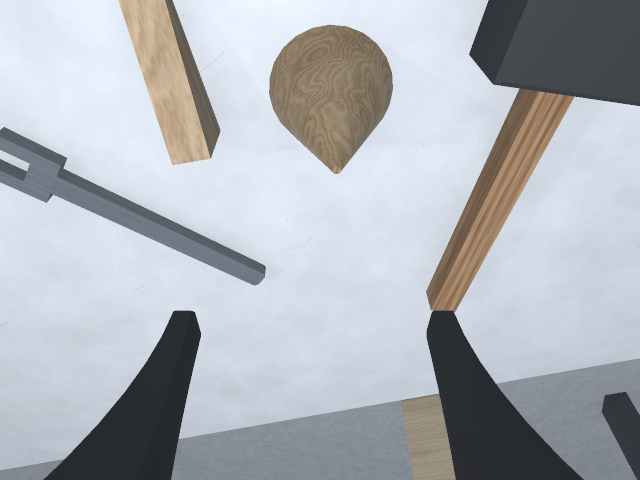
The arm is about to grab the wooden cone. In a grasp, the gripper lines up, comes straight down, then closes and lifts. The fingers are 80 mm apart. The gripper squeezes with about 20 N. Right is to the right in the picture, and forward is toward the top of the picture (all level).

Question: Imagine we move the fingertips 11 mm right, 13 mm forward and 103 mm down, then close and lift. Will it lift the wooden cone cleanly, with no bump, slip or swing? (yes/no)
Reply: yes
